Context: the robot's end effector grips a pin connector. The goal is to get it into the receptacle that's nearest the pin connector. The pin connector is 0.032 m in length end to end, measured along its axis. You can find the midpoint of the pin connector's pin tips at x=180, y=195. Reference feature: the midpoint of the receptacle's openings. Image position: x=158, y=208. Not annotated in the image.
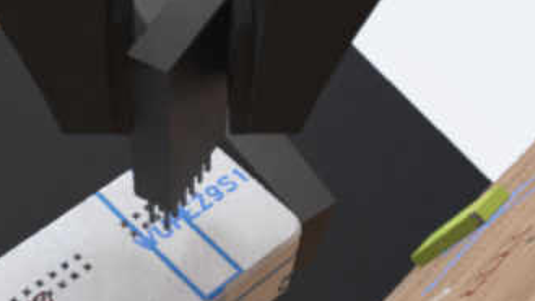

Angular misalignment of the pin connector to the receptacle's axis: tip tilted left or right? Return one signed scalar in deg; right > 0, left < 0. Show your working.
Tip at x=180, y=195
30 mm back along its center line: x=180, y=33
If it were straight, that would be at x=180, y=33
The difference has a component of 0.0 px left
At about 8.36 px/mm, that's 0.0 / 8.36 = 0.0 mm
Its tail end leans asin(0.0 / 30) = 0° that way
So: 0
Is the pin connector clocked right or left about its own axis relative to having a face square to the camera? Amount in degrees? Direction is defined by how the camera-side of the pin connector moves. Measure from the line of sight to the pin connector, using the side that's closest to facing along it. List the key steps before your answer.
Across its tip, its midline runs from x=171, y=191 to x=189, y=200
Square to the camera, that would run from x=169, y=195 to x=191, y=195
So it's rolled about 30° left
So: Left, 30 degrees
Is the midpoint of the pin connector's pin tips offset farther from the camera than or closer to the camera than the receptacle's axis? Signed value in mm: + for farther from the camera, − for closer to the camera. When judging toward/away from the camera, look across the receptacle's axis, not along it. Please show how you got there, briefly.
Tip at x=180, y=195, receptacle at x=158, y=208
Gap along the axis ≈ 8.2 mm
Pushed straight in, it lands at x=180, y=228
Its miss has a component of 20.3 px closer to the camera
Scale that way ≈ 4.97 px/mm
Offset = 20.3 / 4.97 = 4.1 mm
So: -4.1
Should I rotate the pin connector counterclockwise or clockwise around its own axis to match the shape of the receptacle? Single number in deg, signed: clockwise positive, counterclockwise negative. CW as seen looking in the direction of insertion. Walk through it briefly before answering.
Across its tip, its midline runs from x=171, y=191 to x=189, y=200
Matched to the receptacle, that would run from x=173, y=189 to x=187, y=202
So it's rolled about 19° counterclockwise
So: 19
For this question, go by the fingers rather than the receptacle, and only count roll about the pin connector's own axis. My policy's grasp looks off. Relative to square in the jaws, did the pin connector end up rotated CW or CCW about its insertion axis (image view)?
CW
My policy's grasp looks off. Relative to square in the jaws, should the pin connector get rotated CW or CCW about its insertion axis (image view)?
CCW
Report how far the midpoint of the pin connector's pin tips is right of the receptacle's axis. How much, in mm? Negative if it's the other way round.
3.5
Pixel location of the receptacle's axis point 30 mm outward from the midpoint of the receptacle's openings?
x=153, y=63
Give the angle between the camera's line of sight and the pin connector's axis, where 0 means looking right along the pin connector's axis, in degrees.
39 degrees
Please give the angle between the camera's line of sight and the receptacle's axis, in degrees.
38 degrees
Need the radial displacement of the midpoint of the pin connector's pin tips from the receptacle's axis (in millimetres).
5.4 mm
